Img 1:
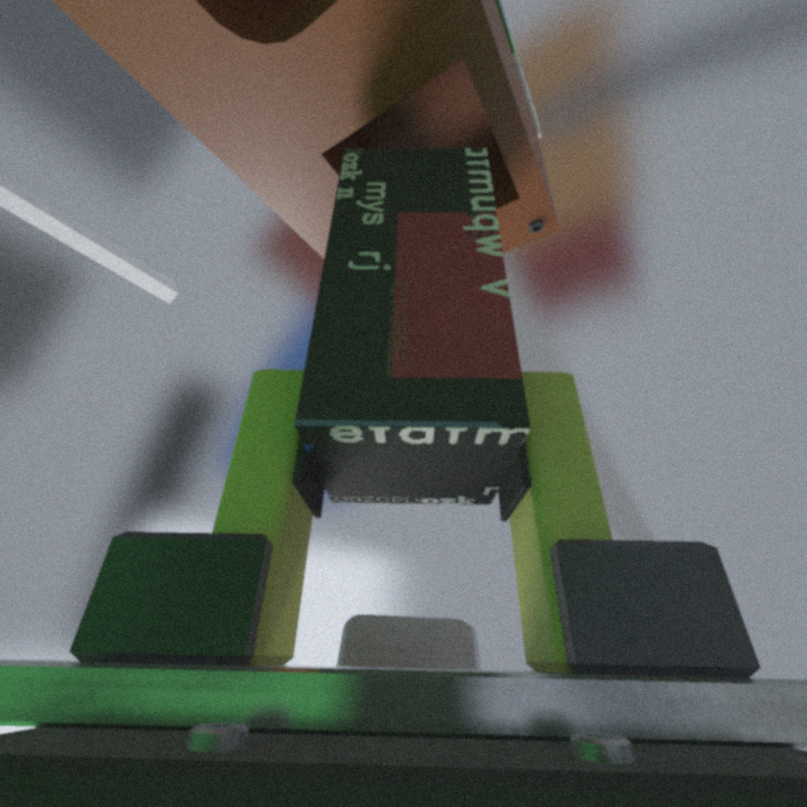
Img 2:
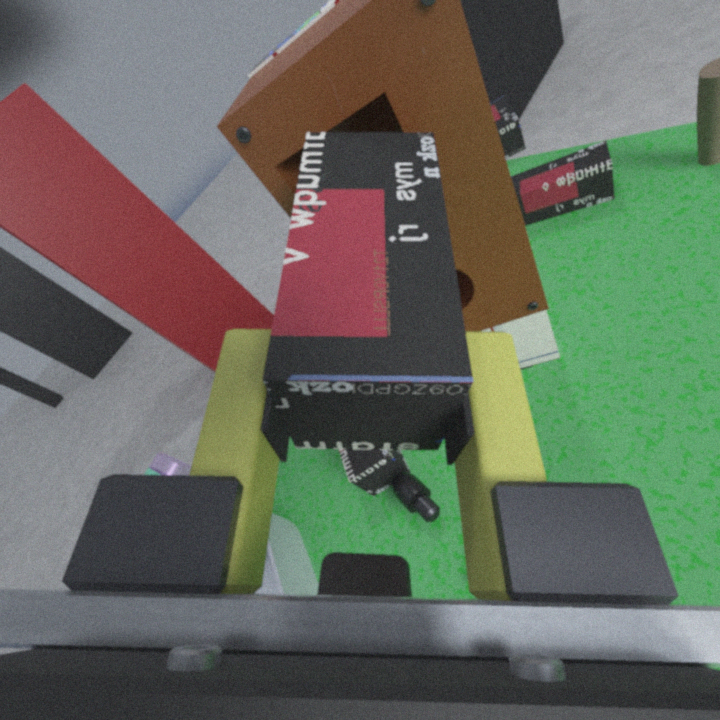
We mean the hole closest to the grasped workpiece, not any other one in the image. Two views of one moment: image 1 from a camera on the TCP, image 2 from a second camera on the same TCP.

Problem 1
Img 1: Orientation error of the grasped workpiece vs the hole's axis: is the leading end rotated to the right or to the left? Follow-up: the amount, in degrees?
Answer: right, 1 degree
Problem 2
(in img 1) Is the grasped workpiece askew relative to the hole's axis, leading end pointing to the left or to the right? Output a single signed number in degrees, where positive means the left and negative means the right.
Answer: -1
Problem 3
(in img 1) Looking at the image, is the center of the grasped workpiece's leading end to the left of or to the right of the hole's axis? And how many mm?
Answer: left, 3 mm
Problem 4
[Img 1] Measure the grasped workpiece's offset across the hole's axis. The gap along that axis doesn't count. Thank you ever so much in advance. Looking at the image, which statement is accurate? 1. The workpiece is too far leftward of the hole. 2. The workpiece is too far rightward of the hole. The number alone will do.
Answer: 1
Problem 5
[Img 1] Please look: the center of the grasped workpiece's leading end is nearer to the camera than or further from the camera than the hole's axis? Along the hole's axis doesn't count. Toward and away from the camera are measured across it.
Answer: further
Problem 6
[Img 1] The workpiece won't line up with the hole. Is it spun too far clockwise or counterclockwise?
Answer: It's spun 31° too far clockwise.
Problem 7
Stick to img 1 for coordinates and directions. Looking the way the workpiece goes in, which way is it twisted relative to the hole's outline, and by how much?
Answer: Clockwise, 31°
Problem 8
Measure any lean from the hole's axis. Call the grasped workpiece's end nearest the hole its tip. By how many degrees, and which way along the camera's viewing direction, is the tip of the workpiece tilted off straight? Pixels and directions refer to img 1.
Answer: 6° away from the camera
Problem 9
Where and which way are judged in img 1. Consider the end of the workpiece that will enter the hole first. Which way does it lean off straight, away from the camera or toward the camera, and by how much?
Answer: Away from the camera, 6°
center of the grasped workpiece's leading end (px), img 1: (414, 213)
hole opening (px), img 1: (425, 177)
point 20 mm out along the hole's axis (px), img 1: (427, 232)
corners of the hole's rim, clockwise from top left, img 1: (320, 154), (462, 58), (520, 198), (401, 253)
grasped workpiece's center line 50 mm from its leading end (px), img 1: (412, 365)
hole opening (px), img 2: (360, 189)
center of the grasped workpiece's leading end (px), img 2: (369, 190)
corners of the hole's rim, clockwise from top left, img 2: (273, 167), (385, 91), (440, 210), (342, 258)
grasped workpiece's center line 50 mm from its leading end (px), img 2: (367, 326)
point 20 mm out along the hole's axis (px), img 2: (357, 225)
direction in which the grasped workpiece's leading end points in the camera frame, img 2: [0.02, -0.85, 0.53]
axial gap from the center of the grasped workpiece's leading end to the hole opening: 8 mm
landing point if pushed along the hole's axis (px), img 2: (370, 176)
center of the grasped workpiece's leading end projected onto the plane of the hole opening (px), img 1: (413, 191)
